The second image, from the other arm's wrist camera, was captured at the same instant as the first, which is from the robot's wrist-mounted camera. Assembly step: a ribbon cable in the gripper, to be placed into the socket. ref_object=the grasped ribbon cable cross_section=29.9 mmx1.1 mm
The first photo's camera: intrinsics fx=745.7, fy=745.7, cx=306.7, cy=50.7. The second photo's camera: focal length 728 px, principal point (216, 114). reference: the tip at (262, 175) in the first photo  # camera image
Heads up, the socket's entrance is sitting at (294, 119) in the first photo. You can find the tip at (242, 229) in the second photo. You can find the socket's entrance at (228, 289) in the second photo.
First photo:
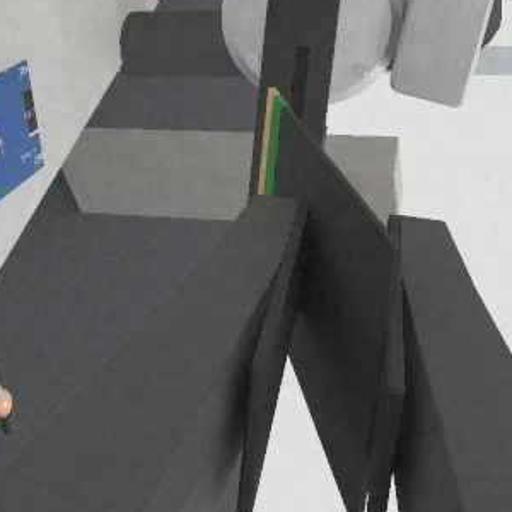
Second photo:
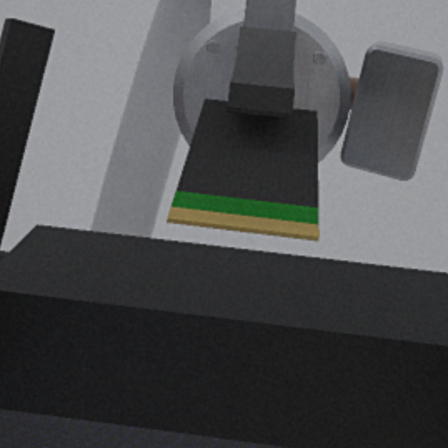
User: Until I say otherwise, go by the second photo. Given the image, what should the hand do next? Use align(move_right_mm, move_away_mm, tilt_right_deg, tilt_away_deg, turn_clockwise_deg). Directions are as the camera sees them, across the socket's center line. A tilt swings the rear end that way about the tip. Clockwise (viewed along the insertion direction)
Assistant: align(-0.9, -3.2, 0, 17, 0)

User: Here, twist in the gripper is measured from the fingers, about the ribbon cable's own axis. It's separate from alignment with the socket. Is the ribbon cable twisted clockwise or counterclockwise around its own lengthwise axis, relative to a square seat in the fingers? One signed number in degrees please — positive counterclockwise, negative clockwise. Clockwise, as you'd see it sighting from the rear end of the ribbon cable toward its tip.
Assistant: 0
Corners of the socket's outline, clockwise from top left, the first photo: (297, 47), (308, 48), (292, 188), (282, 187)
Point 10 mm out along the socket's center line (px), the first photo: (292, 133)
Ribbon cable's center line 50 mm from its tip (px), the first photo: (356, 356)
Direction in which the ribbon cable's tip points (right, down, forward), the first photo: [-0.25, -0.21, 0.95]
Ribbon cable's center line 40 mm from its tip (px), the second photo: (256, 134)
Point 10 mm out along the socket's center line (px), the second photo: (232, 264)
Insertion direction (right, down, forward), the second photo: [-0.08, 0.17, -0.98]
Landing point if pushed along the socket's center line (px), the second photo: (231, 311)
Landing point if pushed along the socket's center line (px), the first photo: (280, 113)

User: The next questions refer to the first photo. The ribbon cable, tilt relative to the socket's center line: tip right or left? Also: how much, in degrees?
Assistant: Left, 16 deg

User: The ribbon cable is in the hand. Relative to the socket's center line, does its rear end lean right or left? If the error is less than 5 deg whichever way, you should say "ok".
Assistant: Right
